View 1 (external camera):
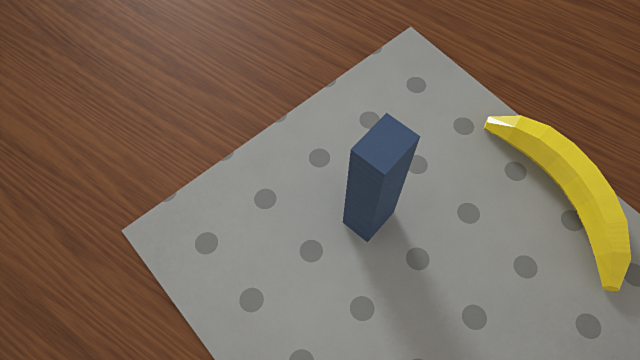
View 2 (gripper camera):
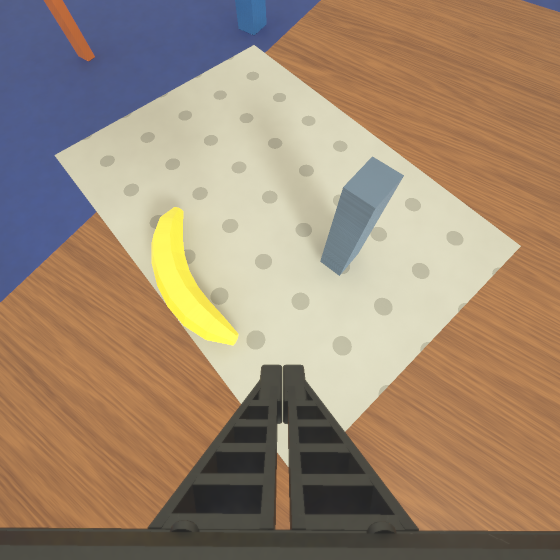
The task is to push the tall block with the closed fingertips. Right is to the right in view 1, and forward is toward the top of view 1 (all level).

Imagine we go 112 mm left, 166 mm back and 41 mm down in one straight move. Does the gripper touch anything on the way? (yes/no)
yes
